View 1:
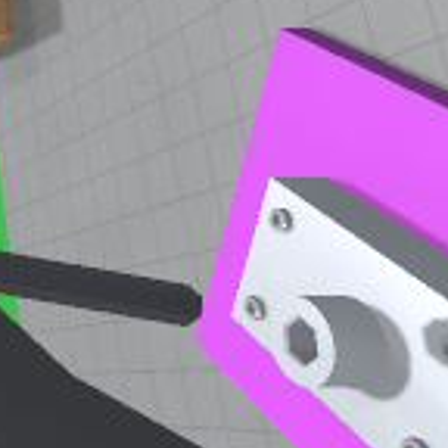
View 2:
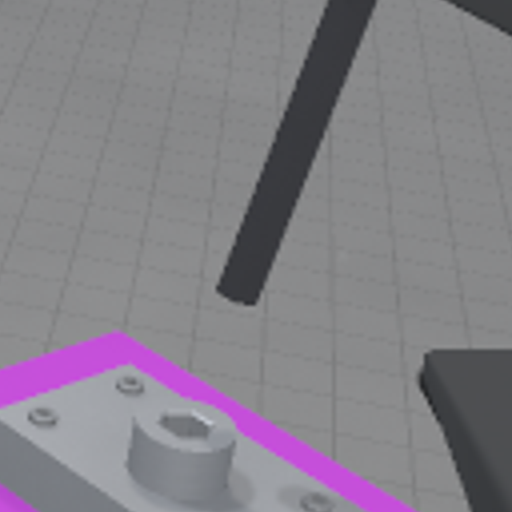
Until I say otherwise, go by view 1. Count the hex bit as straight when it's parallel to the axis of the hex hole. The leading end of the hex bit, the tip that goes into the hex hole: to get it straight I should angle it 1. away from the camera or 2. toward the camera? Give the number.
2

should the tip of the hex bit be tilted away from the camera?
no

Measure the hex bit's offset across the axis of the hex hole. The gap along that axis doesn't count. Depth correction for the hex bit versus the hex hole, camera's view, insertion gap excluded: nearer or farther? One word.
farther

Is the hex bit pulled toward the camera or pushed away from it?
pulled

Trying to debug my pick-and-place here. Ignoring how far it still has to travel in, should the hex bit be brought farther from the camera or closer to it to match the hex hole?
Farther

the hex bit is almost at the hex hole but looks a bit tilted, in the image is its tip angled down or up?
its tip is angled down.

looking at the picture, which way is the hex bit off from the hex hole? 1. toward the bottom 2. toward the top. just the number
2

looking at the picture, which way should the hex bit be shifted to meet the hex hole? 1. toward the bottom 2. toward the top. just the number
1

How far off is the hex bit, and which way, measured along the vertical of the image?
5.3 mm toward the top
